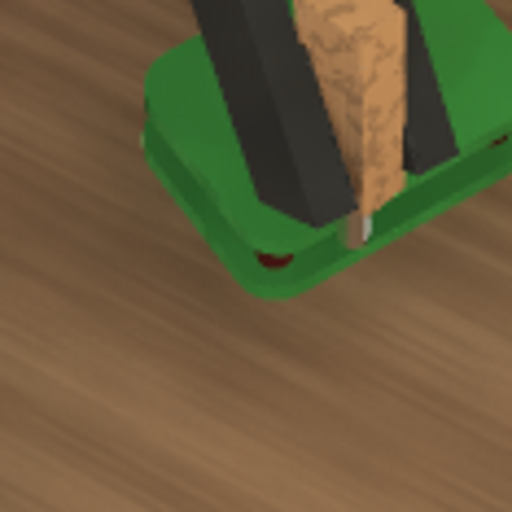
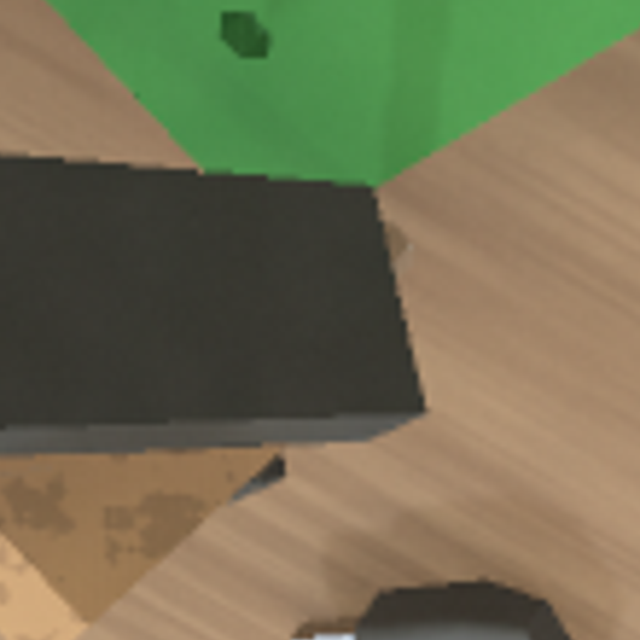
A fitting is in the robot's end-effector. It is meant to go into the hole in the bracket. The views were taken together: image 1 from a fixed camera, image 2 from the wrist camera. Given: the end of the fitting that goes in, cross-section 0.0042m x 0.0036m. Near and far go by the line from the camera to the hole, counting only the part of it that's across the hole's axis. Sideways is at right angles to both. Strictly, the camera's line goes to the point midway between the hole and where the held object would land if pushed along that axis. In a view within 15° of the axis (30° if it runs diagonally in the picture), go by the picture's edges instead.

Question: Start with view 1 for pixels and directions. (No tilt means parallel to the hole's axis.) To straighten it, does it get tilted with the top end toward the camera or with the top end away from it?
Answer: Top toward

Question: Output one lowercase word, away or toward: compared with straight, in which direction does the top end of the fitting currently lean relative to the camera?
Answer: away

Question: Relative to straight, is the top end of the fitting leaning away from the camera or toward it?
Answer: It leans 7.7 degrees away from the camera.

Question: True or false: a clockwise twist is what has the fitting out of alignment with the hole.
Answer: False

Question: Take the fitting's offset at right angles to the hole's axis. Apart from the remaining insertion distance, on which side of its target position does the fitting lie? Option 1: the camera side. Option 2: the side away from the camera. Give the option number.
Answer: 1

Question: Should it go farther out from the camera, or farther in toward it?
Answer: Farther out from the camera, 15.4 mm.

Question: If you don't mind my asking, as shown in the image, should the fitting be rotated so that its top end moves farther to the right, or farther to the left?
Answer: Its top end should move 5.0° farther to the right.

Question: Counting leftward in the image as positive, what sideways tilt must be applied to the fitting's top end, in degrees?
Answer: -5.0°

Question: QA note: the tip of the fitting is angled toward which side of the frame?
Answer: Right

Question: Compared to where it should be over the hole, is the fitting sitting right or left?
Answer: right

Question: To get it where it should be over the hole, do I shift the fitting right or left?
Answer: left
